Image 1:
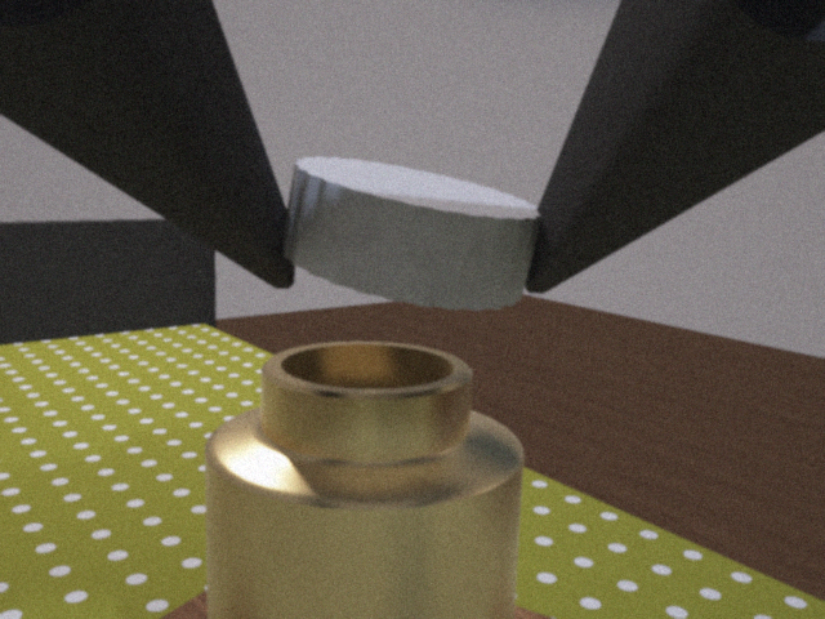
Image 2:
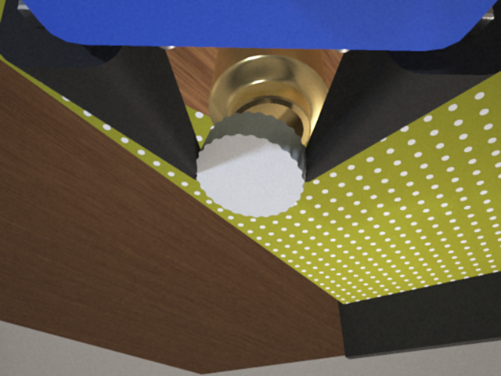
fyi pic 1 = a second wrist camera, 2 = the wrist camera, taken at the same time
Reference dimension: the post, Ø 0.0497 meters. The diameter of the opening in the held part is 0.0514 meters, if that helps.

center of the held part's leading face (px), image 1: (402,267)
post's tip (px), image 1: (367,364)
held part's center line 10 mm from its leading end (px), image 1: (411,225)
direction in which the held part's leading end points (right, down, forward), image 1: [-0.20, 0.94, 0.28]
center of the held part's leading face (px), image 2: (255,156)
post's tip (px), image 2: (268,131)
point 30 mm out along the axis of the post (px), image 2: (269,169)
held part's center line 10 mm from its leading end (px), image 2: (251,168)
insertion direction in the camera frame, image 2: [0.03, -0.77, 0.63]
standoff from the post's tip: 0.024 m
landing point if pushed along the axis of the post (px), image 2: (256,127)
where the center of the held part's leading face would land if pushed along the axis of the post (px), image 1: (399,368)
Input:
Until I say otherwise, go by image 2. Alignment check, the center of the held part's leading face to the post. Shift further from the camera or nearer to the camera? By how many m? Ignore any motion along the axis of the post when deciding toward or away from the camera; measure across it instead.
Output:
0.003 m further
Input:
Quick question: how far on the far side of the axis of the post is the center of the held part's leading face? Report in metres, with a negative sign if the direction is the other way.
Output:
-0.003
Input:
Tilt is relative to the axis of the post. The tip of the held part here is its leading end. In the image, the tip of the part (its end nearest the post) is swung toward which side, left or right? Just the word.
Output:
right
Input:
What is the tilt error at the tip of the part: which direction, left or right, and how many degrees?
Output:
Right, 10°
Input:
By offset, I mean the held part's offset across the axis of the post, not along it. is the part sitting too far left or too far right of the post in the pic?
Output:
too far left
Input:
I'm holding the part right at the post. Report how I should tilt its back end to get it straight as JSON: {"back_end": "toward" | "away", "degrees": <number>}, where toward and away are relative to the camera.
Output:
{"back_end": "away", "degrees": 6}
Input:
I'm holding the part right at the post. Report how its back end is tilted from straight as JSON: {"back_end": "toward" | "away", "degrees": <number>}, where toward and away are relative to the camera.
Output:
{"back_end": "toward", "degrees": 6}
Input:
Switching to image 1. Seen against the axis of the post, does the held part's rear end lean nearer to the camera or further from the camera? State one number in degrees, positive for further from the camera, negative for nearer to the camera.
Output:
-6
